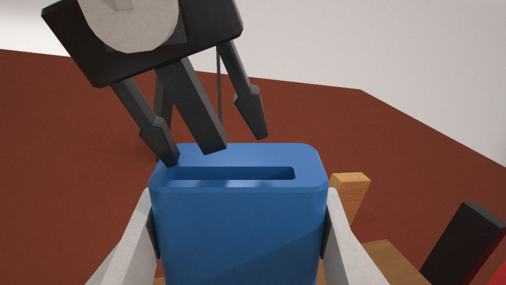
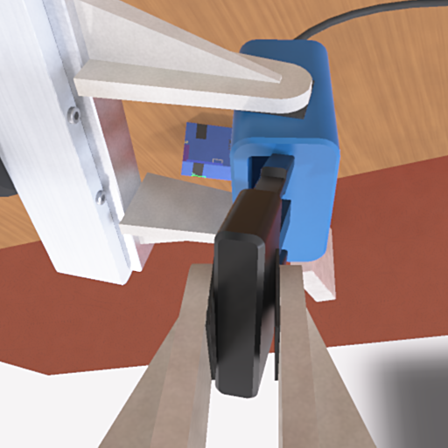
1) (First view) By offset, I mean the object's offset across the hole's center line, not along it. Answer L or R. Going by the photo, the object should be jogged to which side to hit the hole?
R
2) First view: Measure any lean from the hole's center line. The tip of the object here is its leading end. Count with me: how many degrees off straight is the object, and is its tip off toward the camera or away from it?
8.8 degrees, away from the camera.
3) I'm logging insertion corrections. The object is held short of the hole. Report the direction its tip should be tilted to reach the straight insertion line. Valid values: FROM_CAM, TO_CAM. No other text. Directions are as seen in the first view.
TO_CAM
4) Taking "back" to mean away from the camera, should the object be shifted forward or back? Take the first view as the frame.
forward
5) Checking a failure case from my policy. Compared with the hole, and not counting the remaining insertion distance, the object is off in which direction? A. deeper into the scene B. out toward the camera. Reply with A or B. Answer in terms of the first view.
A
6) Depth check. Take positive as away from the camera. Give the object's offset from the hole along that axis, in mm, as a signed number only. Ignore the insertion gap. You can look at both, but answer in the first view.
+5.4
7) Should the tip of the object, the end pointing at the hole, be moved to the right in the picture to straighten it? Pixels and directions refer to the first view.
No
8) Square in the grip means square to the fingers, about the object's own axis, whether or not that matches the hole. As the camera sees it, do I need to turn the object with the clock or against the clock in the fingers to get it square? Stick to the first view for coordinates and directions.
against
